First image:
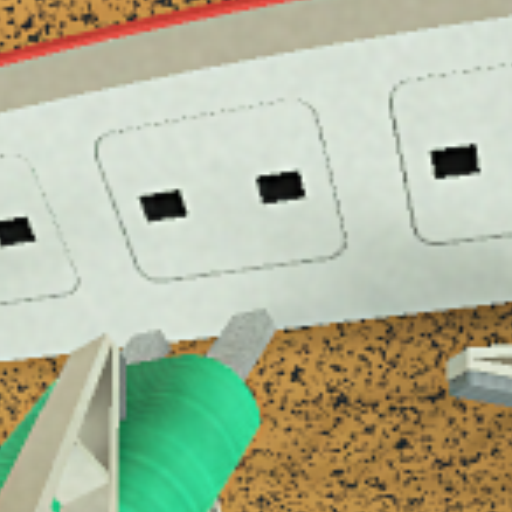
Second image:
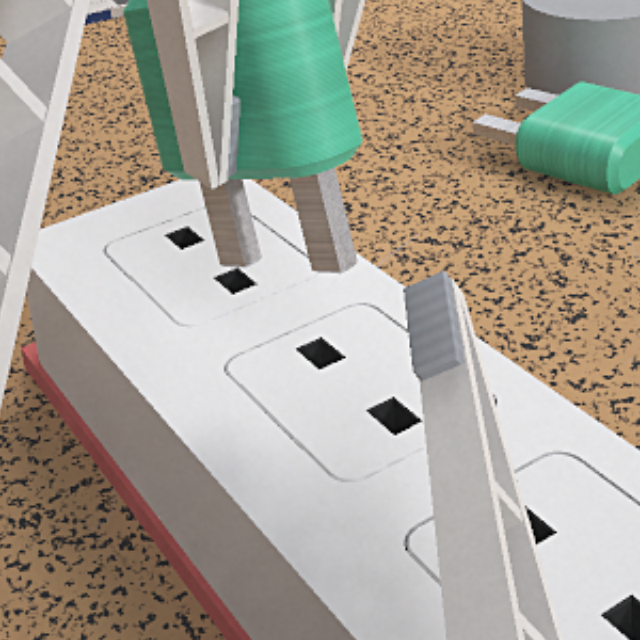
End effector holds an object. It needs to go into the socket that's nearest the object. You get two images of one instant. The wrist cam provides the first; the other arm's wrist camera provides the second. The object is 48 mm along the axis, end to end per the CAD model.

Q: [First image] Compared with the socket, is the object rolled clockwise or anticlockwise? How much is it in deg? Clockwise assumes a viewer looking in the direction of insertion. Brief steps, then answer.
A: Across its tip, its midline runs from (196, 320) to (208, 339)
Matched to the socket, that would run from (199, 320) to (205, 339)
So it's rolled about 16° anticlockwise
So: 16° anticlockwise

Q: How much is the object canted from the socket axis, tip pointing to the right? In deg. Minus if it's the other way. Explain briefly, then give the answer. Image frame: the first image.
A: Tip at (202, 330)
20 mm back along its center line: (144, 411)
If it were straight, that would be at (180, 412)
The difference has a component of 34.8 px to the left
At about 6.71 px/mm, that's 34.8 / 6.71 = 5.2 mm
Its rear end leans asin(5.2 / 20) = 15° that way, so its tip points to the right
So: 15

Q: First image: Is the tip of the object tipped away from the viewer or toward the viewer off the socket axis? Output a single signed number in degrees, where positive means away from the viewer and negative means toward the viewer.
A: -8

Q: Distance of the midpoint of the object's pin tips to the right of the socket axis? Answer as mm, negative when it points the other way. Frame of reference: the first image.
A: 3.1

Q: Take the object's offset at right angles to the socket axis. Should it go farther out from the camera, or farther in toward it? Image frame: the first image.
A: Farther in toward the camera, 9.6 mm.

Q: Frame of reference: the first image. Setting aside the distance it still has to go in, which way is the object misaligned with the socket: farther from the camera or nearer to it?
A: Farther
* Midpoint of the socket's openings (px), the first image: (221, 196)
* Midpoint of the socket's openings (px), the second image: (355, 383)
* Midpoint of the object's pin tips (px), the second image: (286, 266)
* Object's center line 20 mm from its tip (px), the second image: (257, 147)
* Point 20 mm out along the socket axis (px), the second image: (346, 281)
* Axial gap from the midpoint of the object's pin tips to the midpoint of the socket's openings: 25.9 mm
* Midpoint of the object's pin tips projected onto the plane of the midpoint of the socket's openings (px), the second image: (301, 400)
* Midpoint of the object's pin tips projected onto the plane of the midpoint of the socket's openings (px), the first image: (225, 244)

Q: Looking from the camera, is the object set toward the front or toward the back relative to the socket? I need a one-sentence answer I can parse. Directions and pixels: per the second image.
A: It is set toward the front.

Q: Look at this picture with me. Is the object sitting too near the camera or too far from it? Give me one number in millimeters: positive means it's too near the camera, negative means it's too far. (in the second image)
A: +3.4 mm
